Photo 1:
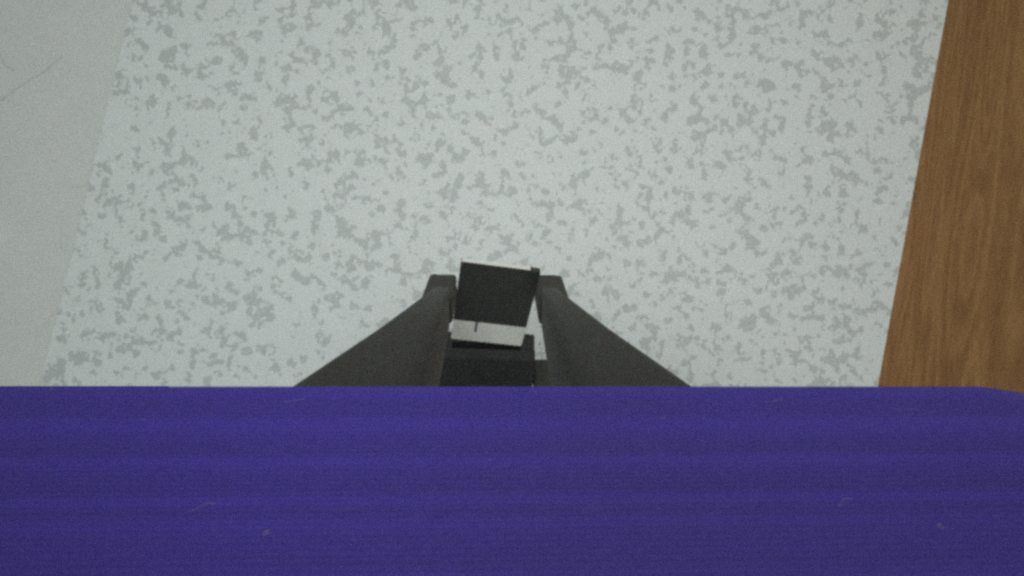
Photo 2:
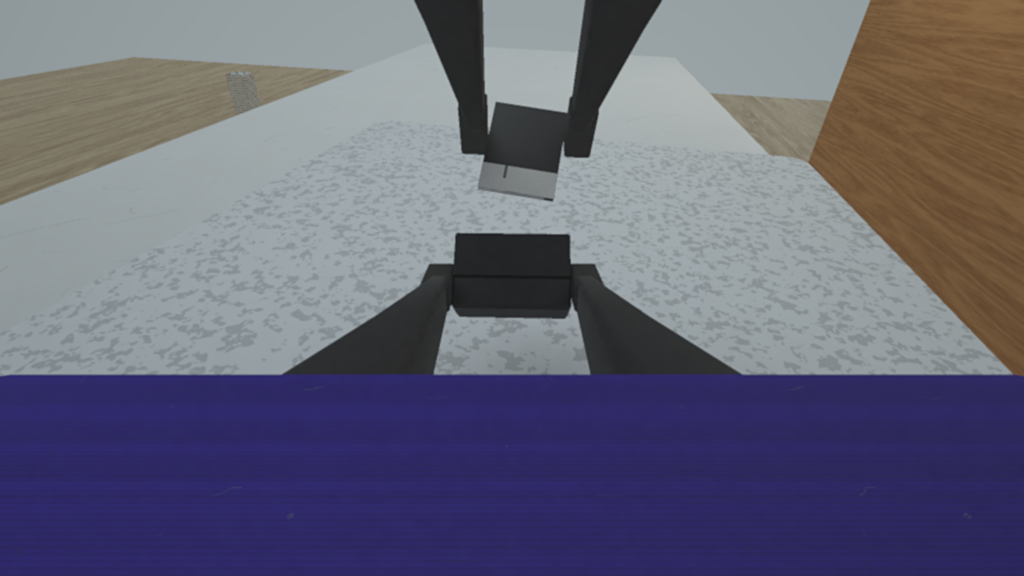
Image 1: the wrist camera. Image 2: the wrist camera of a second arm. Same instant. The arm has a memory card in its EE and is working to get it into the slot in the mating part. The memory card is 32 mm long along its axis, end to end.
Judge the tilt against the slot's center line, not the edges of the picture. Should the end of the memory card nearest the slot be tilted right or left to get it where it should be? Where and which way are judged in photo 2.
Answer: right
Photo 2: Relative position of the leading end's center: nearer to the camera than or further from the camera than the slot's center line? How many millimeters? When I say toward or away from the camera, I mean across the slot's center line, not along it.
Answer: 9.6 mm nearer
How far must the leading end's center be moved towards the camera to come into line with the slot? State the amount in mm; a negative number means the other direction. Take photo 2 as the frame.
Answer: -9.6
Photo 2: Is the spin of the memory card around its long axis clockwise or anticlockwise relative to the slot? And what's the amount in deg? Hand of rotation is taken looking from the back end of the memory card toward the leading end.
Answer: 3° anticlockwise
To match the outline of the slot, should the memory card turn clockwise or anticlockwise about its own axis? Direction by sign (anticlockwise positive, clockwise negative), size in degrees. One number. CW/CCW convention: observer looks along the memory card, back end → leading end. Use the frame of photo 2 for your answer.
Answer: -3
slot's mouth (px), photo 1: [486, 345]
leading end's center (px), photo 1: [486, 340]
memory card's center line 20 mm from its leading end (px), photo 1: [495, 295]
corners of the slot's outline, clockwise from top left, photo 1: [452, 340], [520, 343], [520, 349], [451, 347]
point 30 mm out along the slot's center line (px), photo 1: [485, 281]
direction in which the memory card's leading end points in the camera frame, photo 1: [-0.17, 0.78, 0.61]
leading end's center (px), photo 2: [515, 194]
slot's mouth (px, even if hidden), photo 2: [513, 241]
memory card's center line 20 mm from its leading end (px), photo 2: [525, 139]
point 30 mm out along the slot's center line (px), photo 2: [515, 159]
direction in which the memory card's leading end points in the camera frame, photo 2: [-0.17, 0.94, -0.29]
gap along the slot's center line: 11.8 mm
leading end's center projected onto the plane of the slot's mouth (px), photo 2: [514, 229]
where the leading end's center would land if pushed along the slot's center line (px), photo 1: [486, 364]
